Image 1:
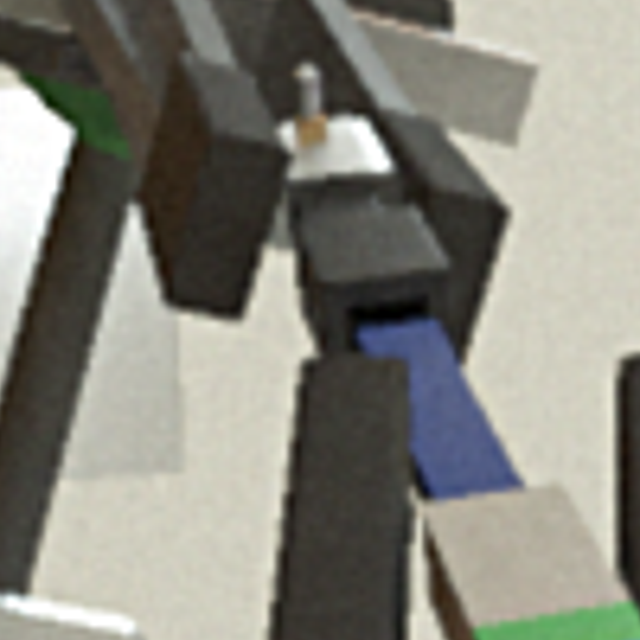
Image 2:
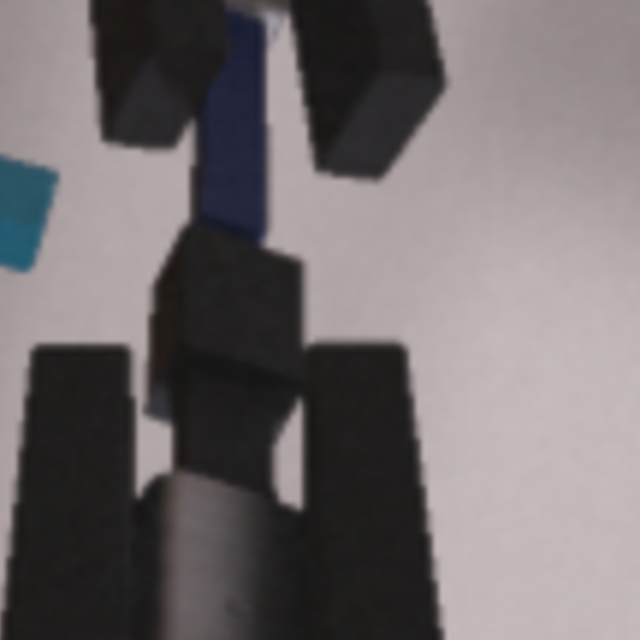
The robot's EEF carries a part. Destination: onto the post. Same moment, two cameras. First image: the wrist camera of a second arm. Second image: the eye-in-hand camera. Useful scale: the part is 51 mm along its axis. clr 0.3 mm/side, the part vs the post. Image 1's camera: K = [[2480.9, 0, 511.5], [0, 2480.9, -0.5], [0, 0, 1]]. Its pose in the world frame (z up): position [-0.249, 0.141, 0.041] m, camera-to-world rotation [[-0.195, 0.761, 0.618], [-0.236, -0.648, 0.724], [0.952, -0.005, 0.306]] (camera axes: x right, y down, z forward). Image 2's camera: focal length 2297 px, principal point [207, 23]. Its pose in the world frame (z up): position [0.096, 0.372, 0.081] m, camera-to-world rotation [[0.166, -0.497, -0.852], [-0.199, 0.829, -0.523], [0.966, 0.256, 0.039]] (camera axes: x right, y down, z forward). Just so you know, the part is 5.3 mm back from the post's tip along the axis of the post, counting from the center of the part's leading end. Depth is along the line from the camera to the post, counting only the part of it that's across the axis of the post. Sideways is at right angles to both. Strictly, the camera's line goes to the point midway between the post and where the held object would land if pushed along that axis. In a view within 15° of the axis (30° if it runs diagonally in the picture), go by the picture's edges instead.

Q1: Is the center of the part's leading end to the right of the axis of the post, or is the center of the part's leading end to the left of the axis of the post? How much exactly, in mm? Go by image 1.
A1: 0 mm

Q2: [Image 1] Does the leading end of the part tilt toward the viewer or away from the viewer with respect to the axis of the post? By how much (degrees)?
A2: 0°

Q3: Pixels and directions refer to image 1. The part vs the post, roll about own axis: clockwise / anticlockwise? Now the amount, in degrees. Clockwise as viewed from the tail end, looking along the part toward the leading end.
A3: 0°

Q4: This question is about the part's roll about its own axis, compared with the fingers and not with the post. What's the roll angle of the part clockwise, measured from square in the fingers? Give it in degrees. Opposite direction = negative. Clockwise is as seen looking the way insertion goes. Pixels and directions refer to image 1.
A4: 22
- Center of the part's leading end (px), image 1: [388, 323]
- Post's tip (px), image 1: [399, 346]
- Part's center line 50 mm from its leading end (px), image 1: [307, 157]
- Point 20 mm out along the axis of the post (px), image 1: [360, 268]
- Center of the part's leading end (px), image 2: [227, 274]
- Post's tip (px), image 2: [228, 238]
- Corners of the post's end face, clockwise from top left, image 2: [201, 212], [268, 234], [253, 263], [187, 241]
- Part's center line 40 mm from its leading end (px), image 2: [220, 601]
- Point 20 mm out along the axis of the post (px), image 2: [225, 380]
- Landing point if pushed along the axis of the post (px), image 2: [228, 239]
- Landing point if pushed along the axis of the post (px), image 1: [399, 345]
